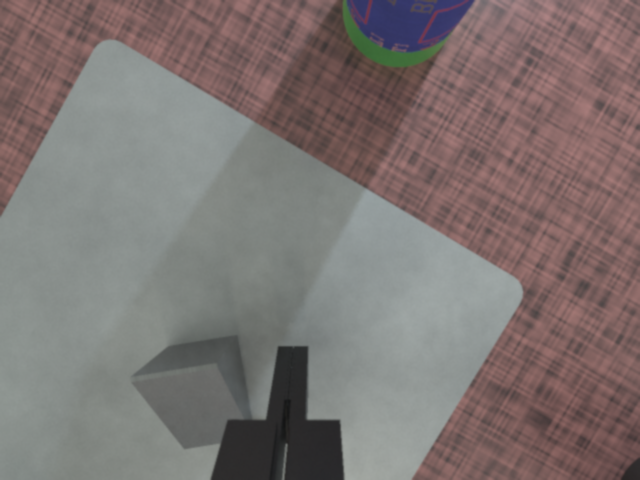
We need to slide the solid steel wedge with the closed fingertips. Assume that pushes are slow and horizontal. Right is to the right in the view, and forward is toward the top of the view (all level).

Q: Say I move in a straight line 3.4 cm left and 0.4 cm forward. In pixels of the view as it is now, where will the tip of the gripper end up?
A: [215, 357]

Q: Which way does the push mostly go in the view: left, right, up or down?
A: left

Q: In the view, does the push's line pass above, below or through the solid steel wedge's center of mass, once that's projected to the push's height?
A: Above it

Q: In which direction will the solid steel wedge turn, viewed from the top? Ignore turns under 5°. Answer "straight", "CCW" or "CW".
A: CCW

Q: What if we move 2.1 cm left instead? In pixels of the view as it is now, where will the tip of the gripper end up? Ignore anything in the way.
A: [245, 366]

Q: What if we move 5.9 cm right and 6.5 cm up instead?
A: [507, 464]
